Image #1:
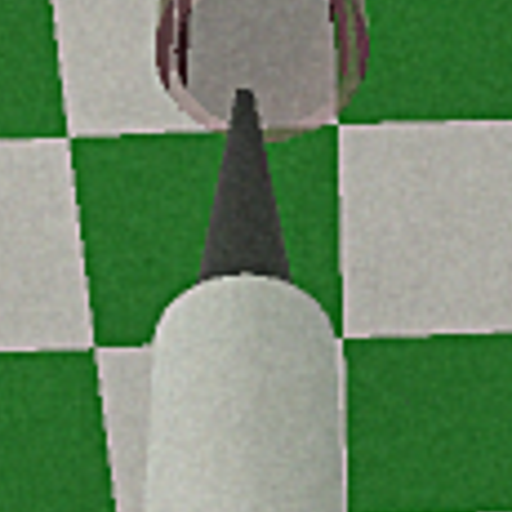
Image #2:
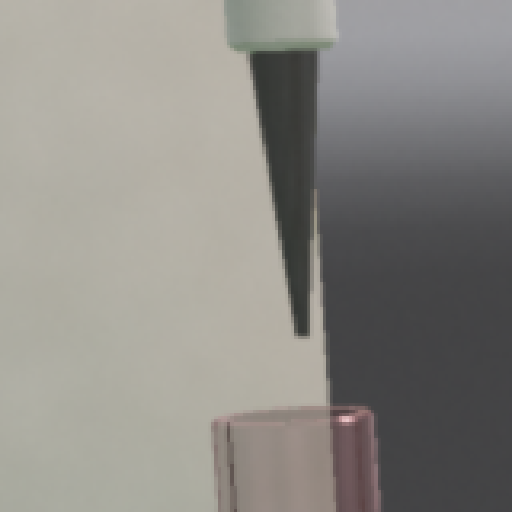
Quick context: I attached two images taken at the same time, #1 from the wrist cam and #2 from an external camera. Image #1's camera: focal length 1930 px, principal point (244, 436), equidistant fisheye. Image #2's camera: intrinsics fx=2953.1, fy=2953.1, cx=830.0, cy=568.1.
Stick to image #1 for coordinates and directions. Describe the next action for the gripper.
It's lined up and straight, so slide it straight in.
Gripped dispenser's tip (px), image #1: (244, 96)
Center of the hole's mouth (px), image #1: (262, 54)
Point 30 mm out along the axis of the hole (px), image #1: (263, 271)
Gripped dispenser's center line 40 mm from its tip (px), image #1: (244, 438)
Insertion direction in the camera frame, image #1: [0.00, -0.65, 0.76]
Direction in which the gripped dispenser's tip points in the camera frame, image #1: [0.00, -0.65, 0.76]
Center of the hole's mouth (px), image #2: (292, 414)
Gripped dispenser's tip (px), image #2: (302, 337)
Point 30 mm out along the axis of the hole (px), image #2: (273, 133)
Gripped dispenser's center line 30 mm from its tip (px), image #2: (283, 53)
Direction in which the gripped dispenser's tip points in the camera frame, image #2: [0.04, 0.99, 0.16]
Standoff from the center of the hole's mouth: 8.3 mm
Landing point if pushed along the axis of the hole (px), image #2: (307, 413)
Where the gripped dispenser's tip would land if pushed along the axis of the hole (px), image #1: (245, 43)
